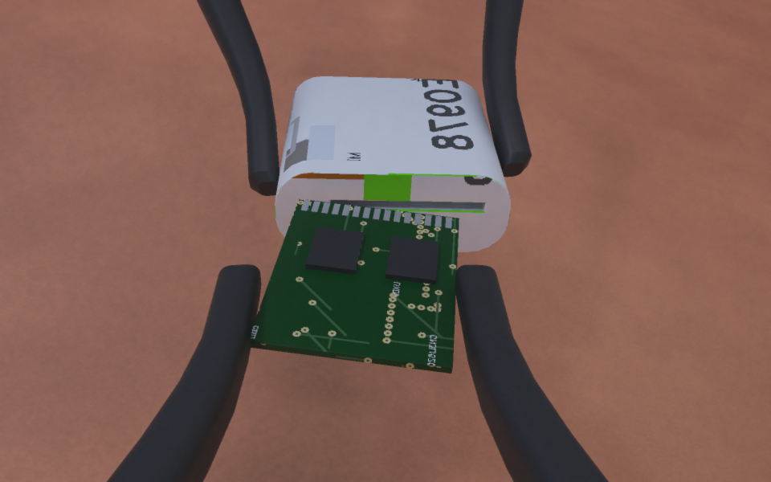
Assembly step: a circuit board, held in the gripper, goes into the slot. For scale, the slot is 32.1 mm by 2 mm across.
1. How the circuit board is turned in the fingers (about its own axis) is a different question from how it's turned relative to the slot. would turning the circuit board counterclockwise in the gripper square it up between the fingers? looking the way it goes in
yes

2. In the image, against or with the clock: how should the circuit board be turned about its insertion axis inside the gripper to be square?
against the clock

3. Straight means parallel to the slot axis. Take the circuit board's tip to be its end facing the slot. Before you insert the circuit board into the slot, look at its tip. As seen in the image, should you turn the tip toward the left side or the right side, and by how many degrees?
The left side, 8 degrees

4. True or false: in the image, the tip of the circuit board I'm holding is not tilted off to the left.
True

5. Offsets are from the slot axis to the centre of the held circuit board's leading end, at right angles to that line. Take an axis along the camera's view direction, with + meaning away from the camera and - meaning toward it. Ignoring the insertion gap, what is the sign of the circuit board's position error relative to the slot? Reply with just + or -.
-

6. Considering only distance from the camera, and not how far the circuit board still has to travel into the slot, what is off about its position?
It is too close to the camera

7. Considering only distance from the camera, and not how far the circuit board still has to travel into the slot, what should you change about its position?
Move it farther from the camera

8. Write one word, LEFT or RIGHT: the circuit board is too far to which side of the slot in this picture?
LEFT

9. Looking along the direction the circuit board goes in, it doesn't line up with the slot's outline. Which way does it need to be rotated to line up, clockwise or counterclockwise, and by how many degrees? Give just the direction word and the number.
counterclockwise 2
